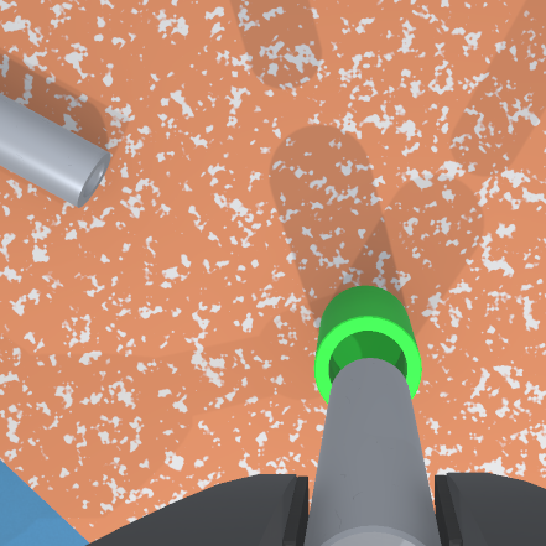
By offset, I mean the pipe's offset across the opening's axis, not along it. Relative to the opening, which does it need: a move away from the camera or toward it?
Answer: away
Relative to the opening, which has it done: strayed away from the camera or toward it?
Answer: toward
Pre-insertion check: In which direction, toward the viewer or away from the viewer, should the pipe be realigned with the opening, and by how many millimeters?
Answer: Away from the viewer, 1 mm
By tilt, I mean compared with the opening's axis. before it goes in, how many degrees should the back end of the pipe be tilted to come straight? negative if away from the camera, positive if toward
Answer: -3.5°
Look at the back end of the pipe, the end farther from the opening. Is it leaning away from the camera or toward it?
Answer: Toward it
